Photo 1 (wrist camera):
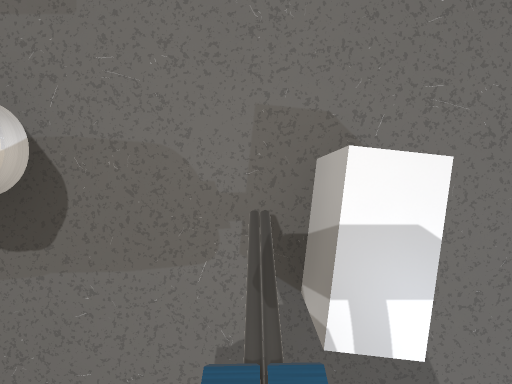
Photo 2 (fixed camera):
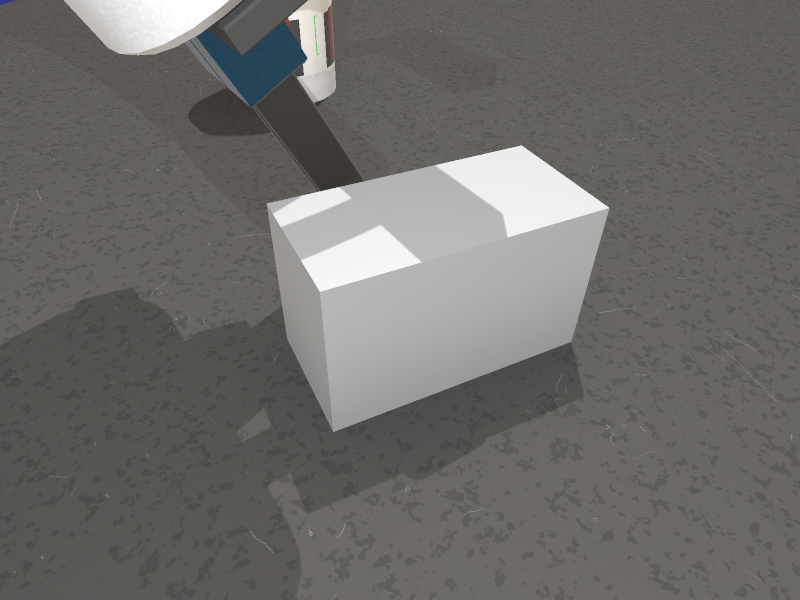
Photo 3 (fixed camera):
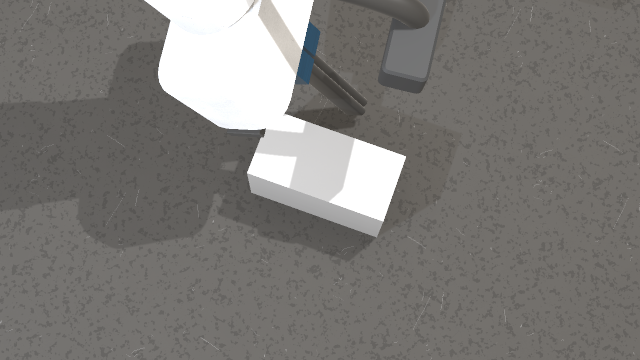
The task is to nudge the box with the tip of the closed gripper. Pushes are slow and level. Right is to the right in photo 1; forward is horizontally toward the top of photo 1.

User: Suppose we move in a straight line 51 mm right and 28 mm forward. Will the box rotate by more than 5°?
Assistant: Yes.

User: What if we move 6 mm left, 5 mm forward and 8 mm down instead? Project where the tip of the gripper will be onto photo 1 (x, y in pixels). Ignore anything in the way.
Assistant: (251, 210)

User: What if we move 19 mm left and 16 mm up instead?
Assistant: (224, 223)
